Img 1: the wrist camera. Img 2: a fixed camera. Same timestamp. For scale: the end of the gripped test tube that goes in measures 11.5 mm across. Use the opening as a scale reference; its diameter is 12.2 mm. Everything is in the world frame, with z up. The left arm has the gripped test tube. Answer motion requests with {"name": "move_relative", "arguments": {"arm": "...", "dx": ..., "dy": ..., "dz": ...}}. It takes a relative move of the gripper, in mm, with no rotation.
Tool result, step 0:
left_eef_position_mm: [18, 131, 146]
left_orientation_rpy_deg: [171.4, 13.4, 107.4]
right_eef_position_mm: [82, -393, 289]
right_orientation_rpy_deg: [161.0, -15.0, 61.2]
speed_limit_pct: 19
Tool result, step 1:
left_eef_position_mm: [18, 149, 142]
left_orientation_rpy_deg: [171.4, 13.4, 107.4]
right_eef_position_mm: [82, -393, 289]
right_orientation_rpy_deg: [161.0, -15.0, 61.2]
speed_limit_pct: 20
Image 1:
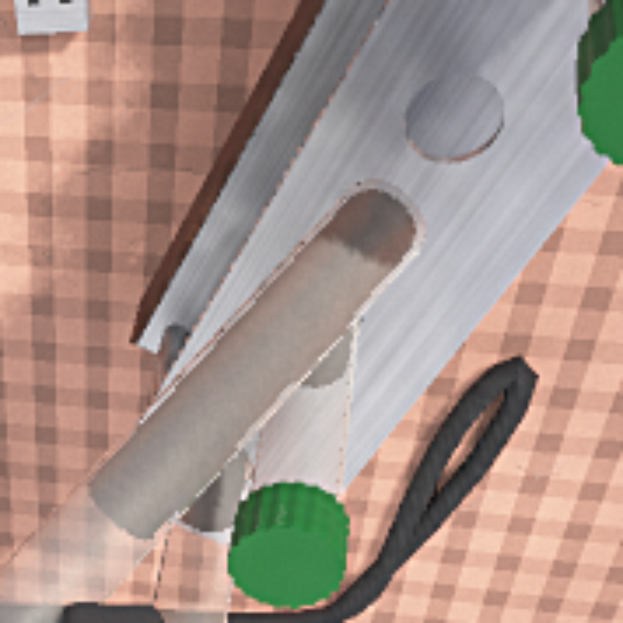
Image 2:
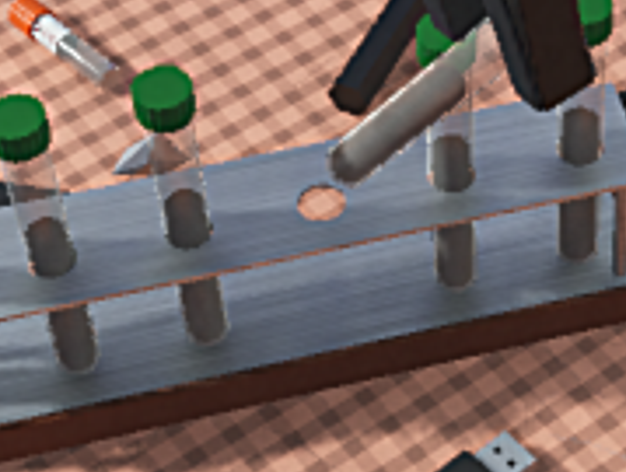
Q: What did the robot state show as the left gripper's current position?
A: [18, 149, 142]
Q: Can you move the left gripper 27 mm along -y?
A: {"name": "move_relative", "arguments": {"arm": "left", "dx": 0, "dy": -27, "dz": 0}}
